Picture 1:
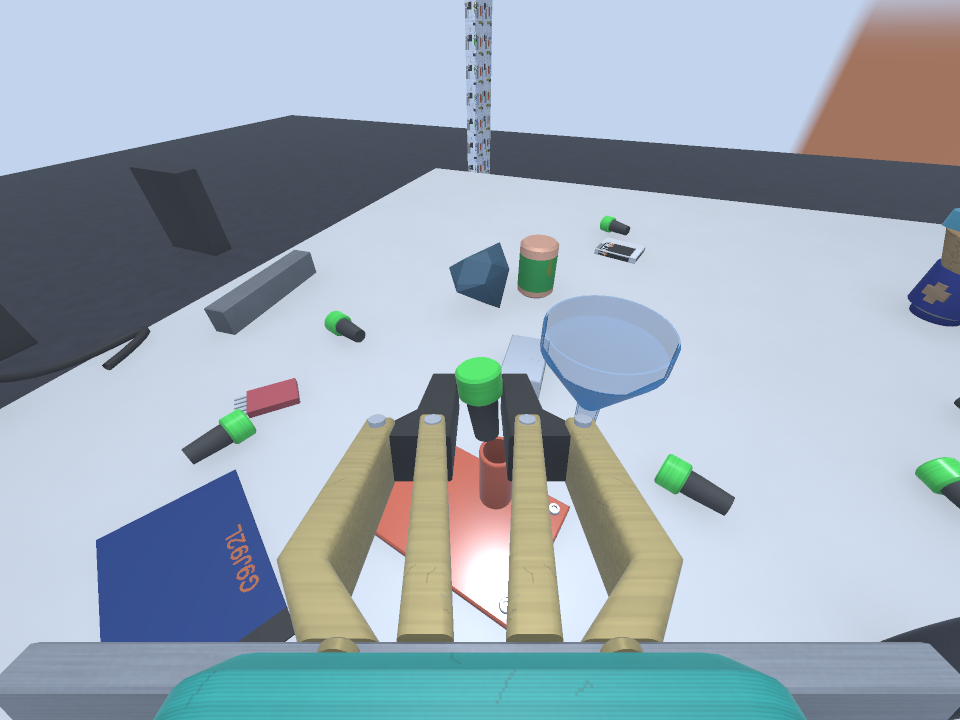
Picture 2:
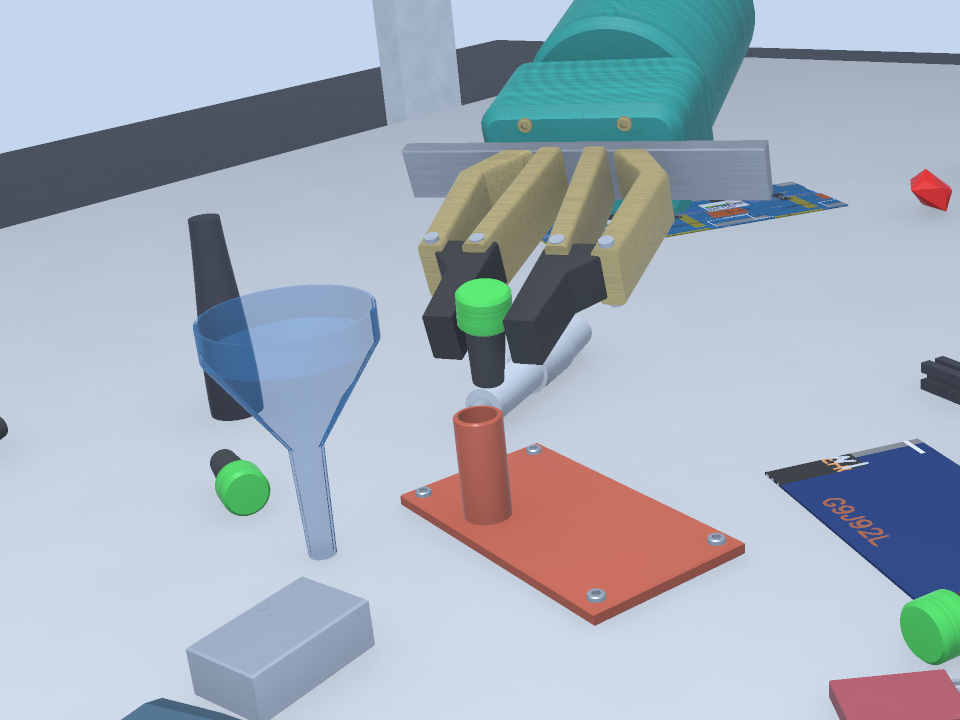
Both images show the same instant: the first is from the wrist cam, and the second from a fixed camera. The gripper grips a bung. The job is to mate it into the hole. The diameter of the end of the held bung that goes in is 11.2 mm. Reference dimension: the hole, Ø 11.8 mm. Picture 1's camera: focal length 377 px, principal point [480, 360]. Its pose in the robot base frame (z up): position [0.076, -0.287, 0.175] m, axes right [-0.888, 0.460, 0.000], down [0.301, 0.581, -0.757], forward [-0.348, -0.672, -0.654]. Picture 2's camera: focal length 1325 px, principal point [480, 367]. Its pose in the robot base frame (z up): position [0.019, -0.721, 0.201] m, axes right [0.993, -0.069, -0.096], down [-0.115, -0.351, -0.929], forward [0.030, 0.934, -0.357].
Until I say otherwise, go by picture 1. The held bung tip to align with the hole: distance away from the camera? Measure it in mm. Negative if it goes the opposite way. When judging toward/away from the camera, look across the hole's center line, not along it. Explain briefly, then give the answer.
Picture 1: tip at [486, 433], hole at [497, 450]
Picture 2: tip at [488, 379], hole at [477, 414]
Let g be the gap along the axis, d the offset away from picture 1's camera, and s the offset to the right in picture 1
s ≈ -4.5 mm
In picture 1 it looks 6.2 mm out along the axis: 0.58 g + 0.81 d + 0.02 s = 6.2
In picture 2 it looks 9.7 mm out along the axis: 0.92 g - 0.34 d + 0.19 s = 9.7
Solving: g = 11.3 mm, d = -0.4 mm
Answer: 0.4

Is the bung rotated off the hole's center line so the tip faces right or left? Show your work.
Tip at [486, 433]
20 mm back along its center line: [480, 390]
If it were straight, that would be at [487, 396]
The difference has a component of 7.1 px left
At about 2.9 px/mm, that's 7.1 / 2.9 = 2.4 mm
Its upper end leans asin(2.4 / 20) = 7° that way, so its tip points right
Answer: Right

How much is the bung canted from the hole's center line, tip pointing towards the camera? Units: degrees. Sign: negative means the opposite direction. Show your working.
If it were straight, the bung would be seen about 38° from end-on
It's seen about 47° from end-on
Its upper end leans 47 - 38 = 9° away from the camera, so its tip points towards the camera
Answer: 9
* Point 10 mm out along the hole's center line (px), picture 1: [498, 435]
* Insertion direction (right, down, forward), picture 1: [0.00, 0.76, 0.65]
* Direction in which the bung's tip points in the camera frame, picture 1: [0.11, 0.84, 0.52]
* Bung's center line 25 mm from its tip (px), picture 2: [483, 304]
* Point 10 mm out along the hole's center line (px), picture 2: [474, 383]
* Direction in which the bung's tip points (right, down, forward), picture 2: [0.05, 0.85, 0.53]
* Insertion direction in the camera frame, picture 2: [0.10, 0.93, 0.36]
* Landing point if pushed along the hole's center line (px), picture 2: [492, 415]
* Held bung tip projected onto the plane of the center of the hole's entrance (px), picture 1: [486, 451]

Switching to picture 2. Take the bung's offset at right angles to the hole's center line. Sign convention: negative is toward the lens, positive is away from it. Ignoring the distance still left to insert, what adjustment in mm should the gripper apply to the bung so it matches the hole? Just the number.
1.8

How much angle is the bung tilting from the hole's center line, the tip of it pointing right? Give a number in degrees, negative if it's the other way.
-2

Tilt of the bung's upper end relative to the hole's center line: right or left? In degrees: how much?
Right, 2°

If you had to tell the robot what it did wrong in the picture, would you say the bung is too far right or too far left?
I'd say it's too far right.

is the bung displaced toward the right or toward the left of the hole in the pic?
toward the right
